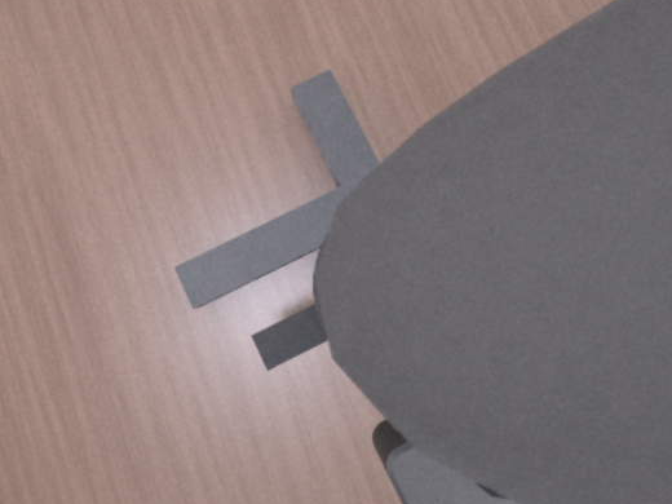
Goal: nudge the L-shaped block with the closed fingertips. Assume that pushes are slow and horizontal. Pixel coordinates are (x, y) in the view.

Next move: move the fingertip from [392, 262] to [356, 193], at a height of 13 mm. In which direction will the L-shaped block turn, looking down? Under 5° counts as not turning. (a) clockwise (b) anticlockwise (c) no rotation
b
